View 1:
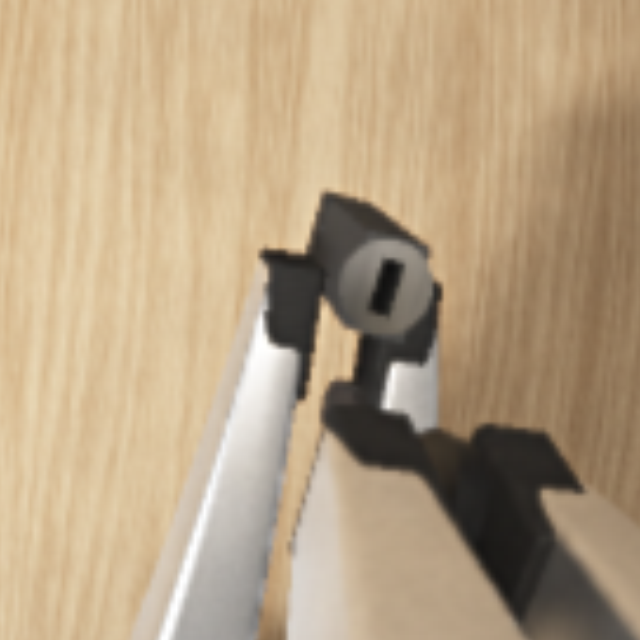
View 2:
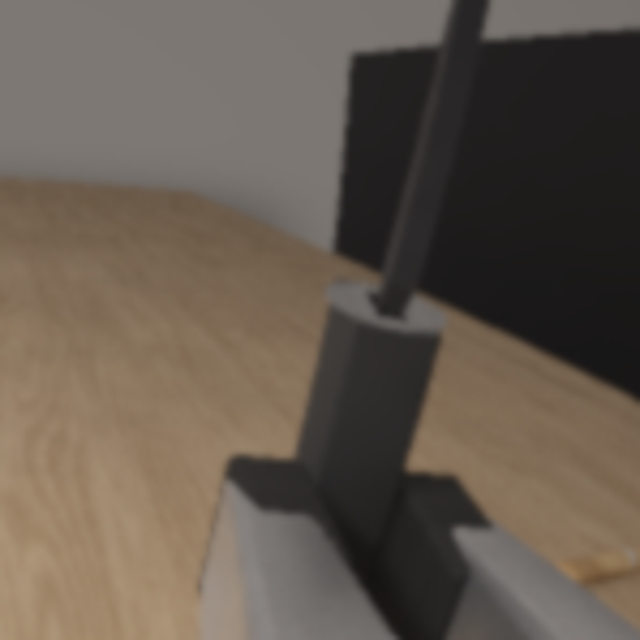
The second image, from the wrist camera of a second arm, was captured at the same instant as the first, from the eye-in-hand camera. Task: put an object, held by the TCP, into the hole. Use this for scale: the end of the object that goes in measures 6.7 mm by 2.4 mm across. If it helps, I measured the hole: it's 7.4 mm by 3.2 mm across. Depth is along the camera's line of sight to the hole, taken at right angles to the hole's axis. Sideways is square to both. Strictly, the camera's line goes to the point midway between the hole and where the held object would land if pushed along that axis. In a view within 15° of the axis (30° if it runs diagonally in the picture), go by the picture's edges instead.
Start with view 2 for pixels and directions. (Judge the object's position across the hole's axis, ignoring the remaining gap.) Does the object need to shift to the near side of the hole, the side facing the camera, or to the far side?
far

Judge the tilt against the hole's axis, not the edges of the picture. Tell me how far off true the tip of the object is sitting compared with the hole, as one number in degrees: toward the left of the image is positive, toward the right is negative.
3°

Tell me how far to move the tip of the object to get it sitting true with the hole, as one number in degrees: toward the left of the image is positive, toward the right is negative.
-3°
